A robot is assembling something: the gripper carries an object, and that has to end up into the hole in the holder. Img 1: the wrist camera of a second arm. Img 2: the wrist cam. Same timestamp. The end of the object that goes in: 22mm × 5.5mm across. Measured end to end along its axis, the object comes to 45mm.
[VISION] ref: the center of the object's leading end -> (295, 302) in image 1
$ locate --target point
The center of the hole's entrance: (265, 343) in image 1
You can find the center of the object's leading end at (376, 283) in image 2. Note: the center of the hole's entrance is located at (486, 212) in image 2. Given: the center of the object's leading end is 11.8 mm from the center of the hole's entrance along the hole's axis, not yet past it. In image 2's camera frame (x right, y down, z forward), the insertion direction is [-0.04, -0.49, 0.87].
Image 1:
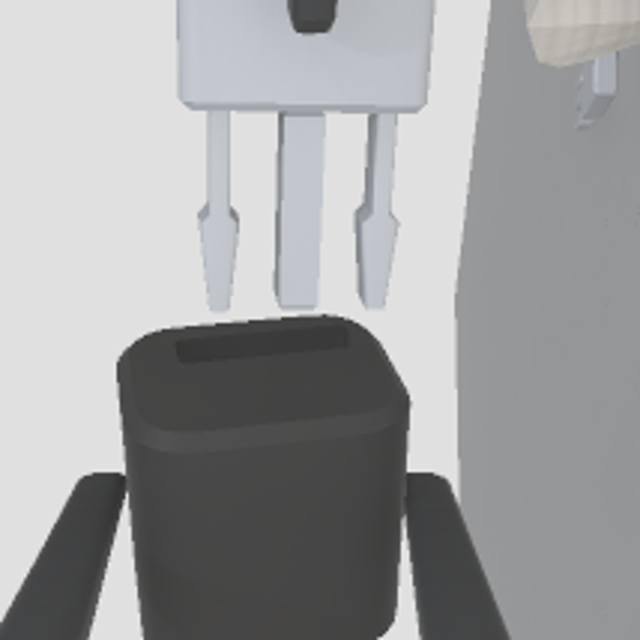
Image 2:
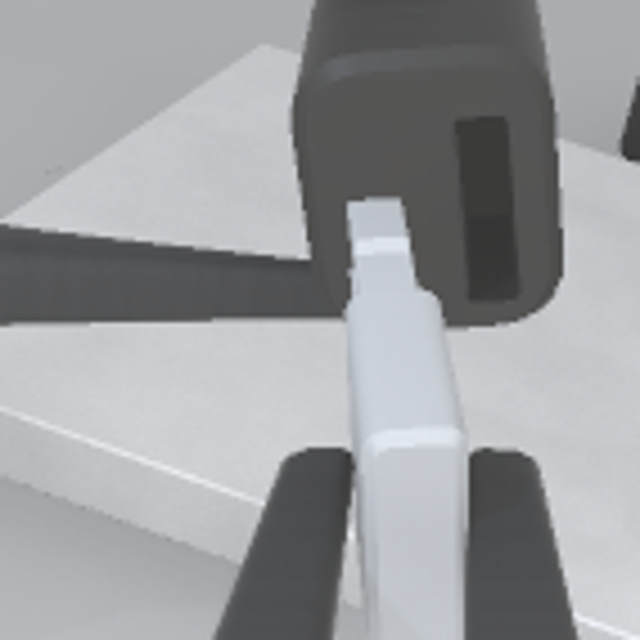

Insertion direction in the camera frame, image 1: [-0.01, 0.87, 0.50]
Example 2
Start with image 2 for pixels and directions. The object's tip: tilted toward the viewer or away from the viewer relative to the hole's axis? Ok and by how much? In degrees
Toward, 2°
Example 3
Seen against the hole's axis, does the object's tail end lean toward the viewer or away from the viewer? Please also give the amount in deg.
Away, 2°
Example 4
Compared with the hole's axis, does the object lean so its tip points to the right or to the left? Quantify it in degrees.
Left, 6°
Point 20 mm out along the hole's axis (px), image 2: (491, 299)
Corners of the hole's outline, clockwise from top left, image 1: (173, 340), (345, 323), (357, 346), (179, 364)
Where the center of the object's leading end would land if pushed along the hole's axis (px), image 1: (295, 389)
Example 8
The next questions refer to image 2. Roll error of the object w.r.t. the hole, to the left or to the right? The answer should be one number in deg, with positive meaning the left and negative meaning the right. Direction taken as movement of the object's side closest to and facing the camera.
-5
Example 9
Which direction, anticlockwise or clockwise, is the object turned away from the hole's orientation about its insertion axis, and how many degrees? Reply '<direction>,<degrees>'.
clockwise,5
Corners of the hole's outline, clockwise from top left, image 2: (449, 119), (508, 114), (522, 299), (466, 303)
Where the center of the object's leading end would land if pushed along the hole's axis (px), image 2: (380, 232)
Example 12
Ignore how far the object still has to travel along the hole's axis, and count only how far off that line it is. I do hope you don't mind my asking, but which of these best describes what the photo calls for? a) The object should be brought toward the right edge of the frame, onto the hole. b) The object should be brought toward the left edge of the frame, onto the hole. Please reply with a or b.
a
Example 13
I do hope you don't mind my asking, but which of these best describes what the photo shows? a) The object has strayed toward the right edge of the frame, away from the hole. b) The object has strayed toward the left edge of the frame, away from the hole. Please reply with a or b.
b
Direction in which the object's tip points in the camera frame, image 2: [-0.15, -0.52, 0.84]
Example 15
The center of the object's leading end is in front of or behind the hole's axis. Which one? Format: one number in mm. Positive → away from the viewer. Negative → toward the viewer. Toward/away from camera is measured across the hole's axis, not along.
2.7
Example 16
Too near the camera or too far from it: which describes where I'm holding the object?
Too far from it.
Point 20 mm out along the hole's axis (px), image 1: (263, 197)
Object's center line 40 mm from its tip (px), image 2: (412, 525)
